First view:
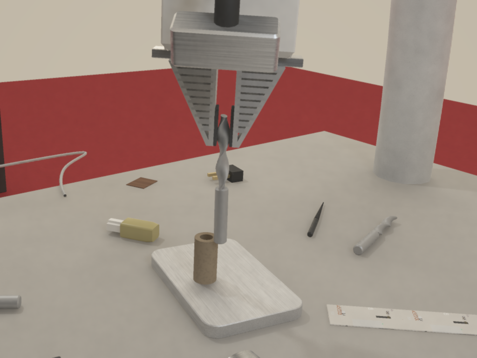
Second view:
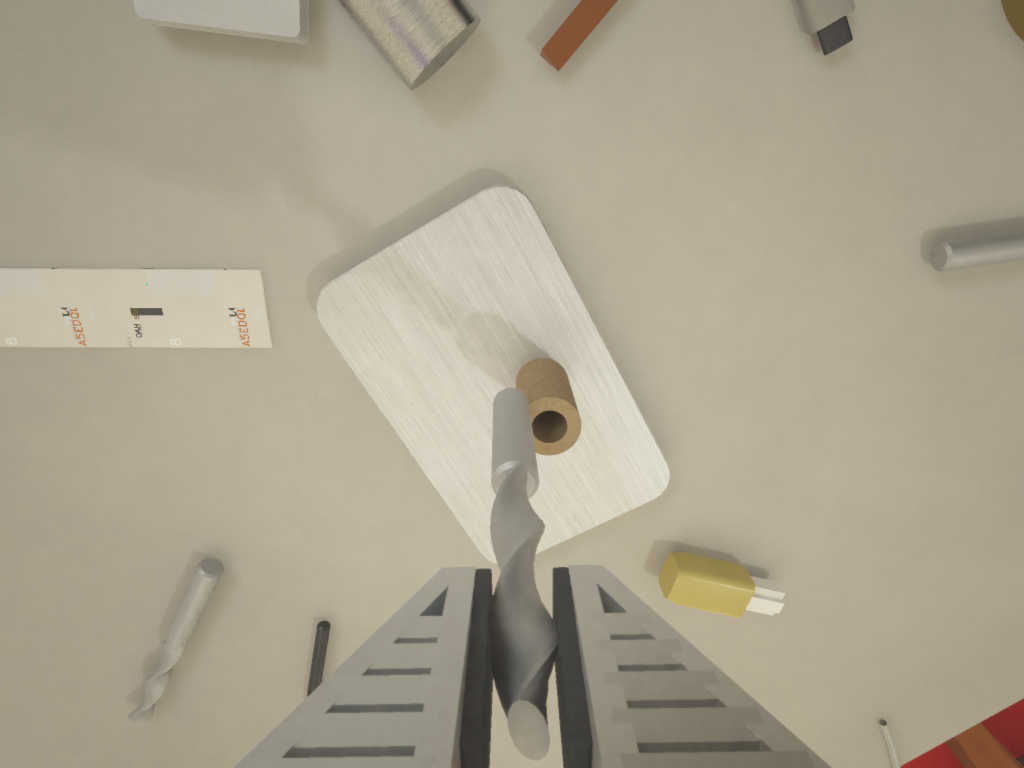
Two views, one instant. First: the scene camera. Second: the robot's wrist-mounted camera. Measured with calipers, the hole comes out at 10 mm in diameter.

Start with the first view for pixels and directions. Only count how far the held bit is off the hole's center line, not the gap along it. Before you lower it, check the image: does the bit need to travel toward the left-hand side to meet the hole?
Yes

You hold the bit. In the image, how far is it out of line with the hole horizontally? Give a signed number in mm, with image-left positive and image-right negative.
-10.3 mm

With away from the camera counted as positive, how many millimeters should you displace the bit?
8.0 mm

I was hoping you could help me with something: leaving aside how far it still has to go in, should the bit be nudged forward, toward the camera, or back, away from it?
back

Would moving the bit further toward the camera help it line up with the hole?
No
